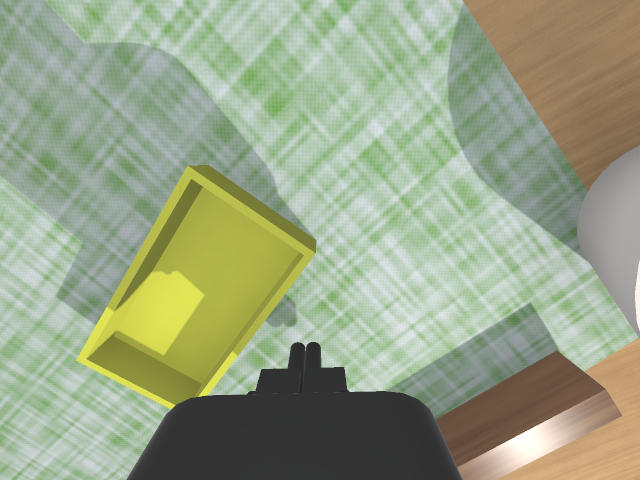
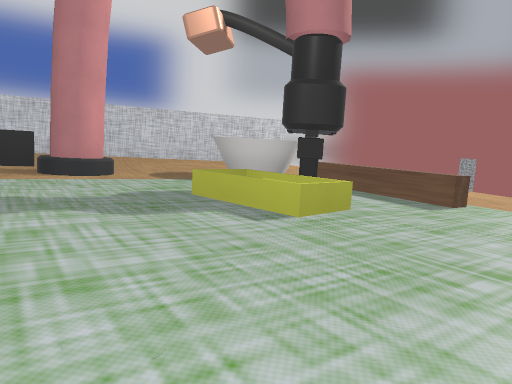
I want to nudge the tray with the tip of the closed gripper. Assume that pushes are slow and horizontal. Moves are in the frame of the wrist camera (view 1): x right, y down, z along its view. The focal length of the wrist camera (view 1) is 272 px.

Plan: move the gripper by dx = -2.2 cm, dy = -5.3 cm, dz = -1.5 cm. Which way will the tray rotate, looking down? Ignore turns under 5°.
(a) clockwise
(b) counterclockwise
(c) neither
b

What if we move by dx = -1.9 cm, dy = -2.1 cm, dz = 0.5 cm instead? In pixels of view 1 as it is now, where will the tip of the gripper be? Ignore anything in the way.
(274, 316)

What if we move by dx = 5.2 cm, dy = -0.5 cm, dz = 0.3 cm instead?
(396, 344)
